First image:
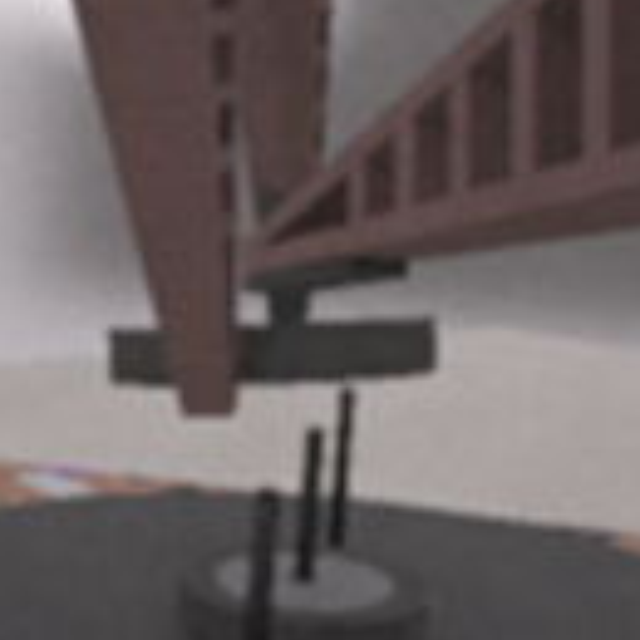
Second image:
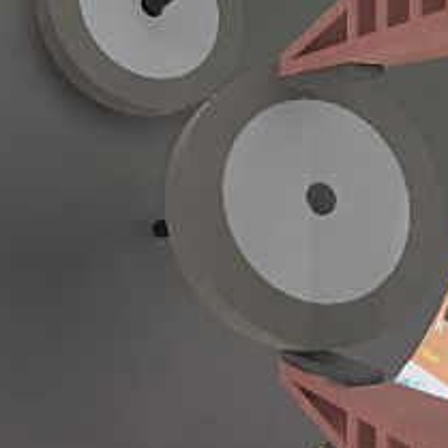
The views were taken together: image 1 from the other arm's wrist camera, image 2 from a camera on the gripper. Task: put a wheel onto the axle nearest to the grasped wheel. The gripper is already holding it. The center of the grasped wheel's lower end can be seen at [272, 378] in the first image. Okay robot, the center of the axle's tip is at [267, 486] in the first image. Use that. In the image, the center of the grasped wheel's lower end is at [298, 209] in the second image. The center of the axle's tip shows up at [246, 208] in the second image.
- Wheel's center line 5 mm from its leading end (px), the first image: [271, 347]
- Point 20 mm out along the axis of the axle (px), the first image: [276, 368]
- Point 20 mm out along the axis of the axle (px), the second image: [300, 194]
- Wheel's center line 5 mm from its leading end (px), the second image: [310, 203]
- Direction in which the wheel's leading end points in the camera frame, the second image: [-0.42, 0.25, 0.87]
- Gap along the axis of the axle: 18.8 mm
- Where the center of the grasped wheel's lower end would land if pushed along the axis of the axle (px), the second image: [247, 220]
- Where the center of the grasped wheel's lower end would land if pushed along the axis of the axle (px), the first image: [264, 490]

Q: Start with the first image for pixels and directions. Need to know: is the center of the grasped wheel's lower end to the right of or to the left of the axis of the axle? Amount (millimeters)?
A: Left, 0.5 mm

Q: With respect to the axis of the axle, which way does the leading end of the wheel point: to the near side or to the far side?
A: Near side

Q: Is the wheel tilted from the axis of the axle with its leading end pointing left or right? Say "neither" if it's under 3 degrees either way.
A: Right

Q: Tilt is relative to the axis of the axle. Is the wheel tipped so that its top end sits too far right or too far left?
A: left

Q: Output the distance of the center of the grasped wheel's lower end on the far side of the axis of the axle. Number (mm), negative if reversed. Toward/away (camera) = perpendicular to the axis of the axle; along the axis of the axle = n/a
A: -2.6

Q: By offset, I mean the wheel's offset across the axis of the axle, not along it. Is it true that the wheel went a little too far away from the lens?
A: No
